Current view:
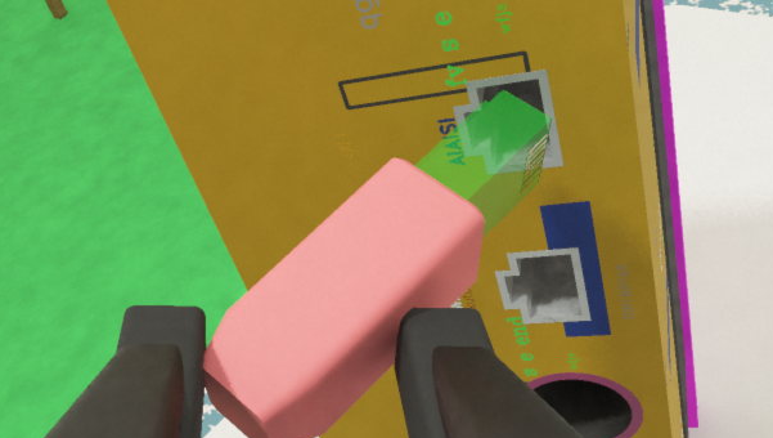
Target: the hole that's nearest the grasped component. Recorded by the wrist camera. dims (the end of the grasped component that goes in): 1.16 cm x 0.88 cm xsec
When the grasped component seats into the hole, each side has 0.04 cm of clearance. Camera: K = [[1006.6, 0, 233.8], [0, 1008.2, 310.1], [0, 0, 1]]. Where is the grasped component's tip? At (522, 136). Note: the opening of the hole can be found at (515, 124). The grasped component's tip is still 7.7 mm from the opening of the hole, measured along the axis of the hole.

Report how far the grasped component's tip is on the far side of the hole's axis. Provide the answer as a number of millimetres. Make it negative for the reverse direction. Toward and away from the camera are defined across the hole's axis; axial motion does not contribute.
-4
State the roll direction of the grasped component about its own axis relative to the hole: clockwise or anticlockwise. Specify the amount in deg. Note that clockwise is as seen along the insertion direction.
20° clockwise
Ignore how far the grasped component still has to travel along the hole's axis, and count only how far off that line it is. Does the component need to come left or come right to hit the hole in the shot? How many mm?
Left, 1 mm
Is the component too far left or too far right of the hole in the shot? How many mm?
Right, 1 mm
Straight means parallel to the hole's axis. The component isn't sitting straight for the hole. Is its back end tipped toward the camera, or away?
Away
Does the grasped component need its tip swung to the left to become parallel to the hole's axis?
Yes
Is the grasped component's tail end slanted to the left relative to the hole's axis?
Yes
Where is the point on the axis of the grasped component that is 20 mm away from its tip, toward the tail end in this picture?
(407, 247)
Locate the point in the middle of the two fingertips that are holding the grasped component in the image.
(300, 339)
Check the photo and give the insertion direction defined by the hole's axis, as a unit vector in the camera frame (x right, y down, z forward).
[0.25, -0.73, 0.64]
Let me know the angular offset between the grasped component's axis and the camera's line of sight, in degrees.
56
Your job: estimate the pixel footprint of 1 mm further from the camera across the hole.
6.6
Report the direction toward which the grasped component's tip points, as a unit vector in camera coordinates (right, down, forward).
[0.71, -0.65, 0.27]
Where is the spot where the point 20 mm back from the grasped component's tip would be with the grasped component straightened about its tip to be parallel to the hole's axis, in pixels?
(508, 257)
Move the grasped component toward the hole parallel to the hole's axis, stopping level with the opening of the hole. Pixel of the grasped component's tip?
(527, 96)
